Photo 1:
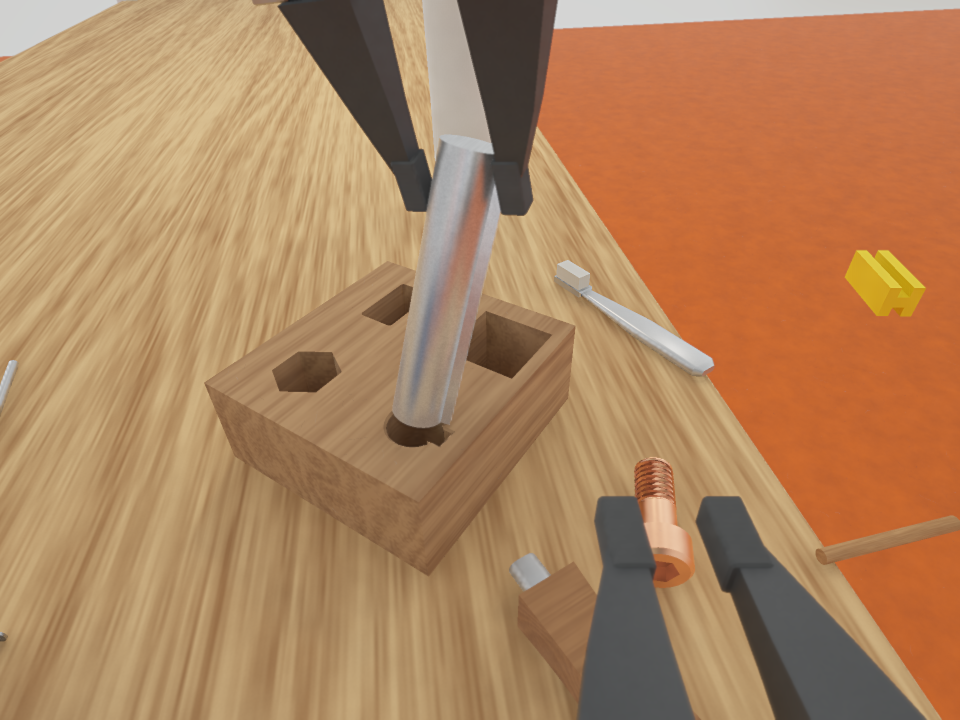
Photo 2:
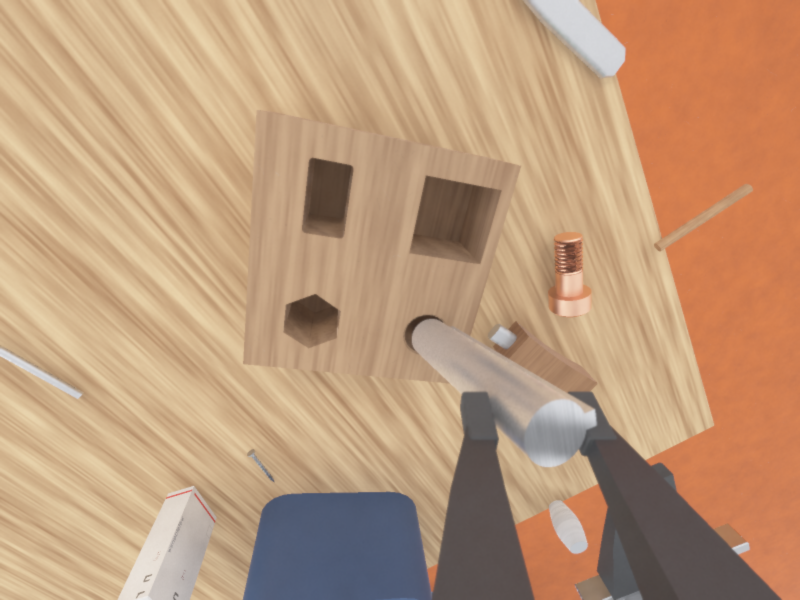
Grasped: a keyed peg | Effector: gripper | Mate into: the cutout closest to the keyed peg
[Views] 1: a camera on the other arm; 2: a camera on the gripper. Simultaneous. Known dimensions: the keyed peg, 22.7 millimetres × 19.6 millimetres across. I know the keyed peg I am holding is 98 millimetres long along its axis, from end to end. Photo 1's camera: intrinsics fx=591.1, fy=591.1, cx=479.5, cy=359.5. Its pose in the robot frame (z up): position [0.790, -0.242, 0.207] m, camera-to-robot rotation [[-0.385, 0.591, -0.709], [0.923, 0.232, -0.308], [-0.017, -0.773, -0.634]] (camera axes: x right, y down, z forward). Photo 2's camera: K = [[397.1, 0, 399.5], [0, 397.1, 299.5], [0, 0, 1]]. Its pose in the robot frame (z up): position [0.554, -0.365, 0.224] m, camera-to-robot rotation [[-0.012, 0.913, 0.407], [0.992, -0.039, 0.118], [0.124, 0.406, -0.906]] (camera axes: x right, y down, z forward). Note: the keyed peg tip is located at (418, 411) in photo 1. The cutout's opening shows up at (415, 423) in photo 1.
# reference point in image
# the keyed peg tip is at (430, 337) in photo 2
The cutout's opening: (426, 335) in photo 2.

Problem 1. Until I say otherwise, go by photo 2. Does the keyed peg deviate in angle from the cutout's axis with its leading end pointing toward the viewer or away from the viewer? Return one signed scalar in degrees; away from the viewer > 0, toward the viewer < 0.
10
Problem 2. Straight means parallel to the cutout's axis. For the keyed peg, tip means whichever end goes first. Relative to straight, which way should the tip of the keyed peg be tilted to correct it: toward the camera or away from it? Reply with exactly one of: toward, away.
toward
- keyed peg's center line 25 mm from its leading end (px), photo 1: (429, 355)
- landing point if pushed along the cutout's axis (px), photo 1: (419, 421)
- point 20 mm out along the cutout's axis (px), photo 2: (433, 355)
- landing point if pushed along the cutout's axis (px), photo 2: (428, 332)
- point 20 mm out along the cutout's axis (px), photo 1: (410, 384)
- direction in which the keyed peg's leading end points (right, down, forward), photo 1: [-0.21, 0.84, 0.49]
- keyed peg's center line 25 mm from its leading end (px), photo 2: (449, 352)
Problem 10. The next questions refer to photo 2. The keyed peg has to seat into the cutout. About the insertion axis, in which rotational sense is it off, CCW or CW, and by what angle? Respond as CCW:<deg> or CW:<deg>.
CCW:22
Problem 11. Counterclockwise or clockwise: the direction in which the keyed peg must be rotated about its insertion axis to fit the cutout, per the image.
clockwise
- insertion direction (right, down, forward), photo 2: [-0.12, -0.41, 0.91]
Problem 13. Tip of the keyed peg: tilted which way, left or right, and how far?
13° to the left
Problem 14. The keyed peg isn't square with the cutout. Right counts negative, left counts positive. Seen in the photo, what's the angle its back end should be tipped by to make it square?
13°
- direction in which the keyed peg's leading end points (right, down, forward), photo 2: [-0.27, -0.17, 0.95]
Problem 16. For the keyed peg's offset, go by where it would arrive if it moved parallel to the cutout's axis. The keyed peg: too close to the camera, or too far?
Too close
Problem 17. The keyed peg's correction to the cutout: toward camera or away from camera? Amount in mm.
Away from camera, 1.0 mm.
